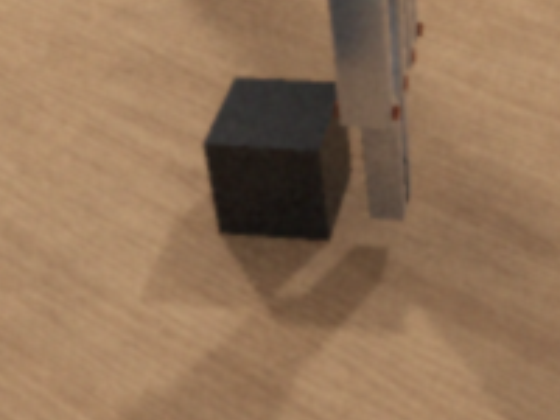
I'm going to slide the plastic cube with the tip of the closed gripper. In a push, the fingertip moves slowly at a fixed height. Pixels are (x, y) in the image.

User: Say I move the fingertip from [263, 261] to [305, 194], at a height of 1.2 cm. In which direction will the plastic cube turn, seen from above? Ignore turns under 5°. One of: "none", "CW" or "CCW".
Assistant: CCW

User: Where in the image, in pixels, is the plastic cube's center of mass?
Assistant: [281, 157]

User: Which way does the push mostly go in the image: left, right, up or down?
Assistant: up
